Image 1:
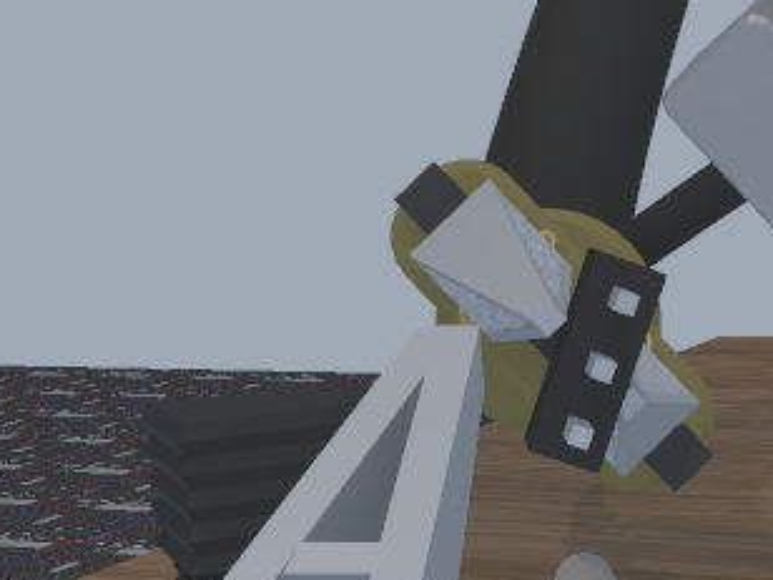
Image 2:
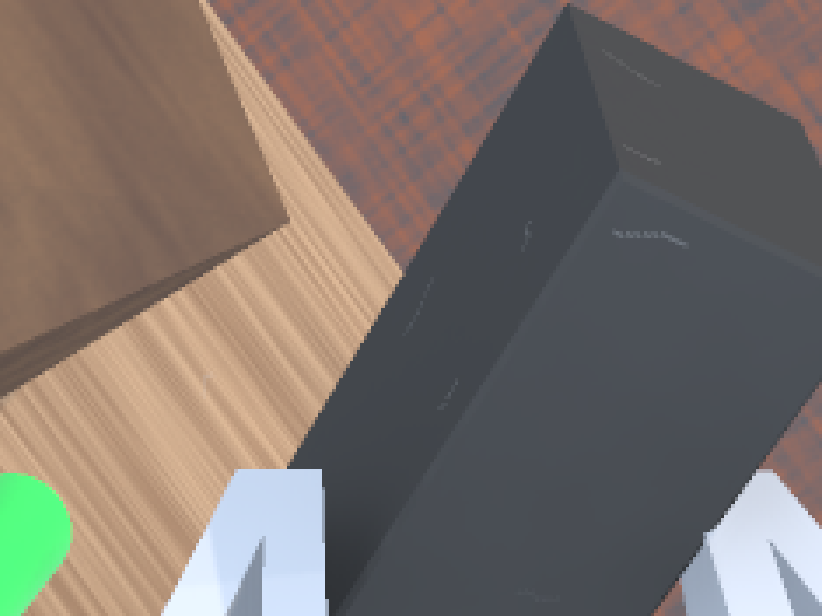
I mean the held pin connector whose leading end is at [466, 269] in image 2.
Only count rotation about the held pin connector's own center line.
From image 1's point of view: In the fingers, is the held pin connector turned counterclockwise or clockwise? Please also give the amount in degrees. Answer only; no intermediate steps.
28° counterclockwise
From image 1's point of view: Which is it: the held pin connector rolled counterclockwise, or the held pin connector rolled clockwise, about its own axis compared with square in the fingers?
Counterclockwise
